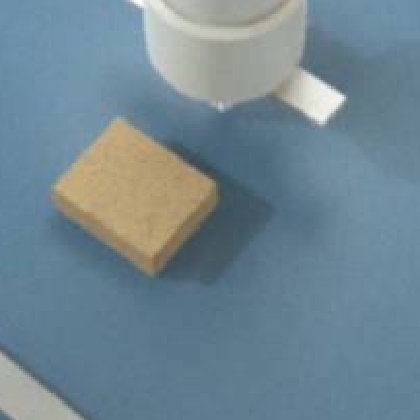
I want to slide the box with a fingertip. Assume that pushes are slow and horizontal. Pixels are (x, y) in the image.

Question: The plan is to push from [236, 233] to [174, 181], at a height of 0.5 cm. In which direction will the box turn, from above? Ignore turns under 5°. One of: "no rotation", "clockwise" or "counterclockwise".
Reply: counterclockwise
